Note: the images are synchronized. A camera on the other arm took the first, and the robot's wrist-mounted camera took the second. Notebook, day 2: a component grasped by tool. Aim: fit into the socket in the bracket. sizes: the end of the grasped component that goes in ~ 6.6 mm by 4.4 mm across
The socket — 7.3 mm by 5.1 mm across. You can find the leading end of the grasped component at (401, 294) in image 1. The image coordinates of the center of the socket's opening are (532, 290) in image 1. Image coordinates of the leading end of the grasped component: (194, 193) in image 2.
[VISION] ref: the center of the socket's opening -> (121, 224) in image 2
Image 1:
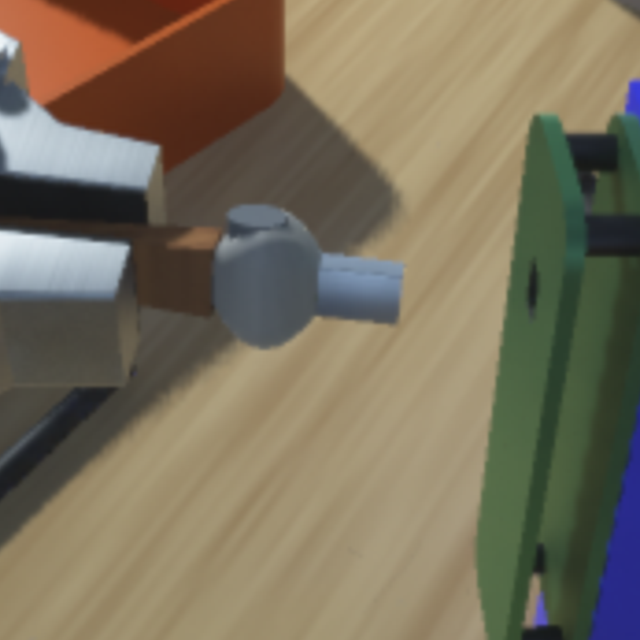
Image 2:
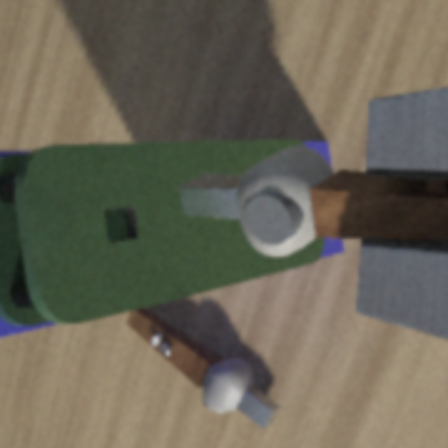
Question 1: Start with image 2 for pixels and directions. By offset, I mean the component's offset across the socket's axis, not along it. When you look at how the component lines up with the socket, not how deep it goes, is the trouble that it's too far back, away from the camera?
No

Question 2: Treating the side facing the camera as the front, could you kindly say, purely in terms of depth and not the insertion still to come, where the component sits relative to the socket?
In front of it

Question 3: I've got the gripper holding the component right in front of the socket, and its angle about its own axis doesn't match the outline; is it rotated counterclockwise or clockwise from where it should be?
It's rotated 15° counterclockwise from where it should be.

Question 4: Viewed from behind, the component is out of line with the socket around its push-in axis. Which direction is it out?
Counterclockwise

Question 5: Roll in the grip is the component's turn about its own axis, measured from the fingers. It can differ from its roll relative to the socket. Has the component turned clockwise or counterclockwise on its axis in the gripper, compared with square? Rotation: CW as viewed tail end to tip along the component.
counterclockwise

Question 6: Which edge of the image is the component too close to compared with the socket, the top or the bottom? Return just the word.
top

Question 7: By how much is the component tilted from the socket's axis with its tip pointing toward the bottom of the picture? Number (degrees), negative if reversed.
-11

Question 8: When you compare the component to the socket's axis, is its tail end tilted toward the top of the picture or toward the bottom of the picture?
down

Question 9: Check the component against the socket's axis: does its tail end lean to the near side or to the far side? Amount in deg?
near side, 1 degree
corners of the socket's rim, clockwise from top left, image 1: (532, 255), (539, 280), (532, 325), (526, 299)
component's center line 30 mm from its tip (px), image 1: (157, 266)
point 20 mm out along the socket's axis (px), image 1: (375, 292)
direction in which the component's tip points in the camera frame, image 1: [0.99, 0.11, 0.04]
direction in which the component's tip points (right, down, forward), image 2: [-0.83, -0.02, 0.55]
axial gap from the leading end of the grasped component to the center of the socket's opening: 17.2 mm
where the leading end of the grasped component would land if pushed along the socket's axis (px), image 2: (110, 207)
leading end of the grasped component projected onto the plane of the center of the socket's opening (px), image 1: (538, 292)
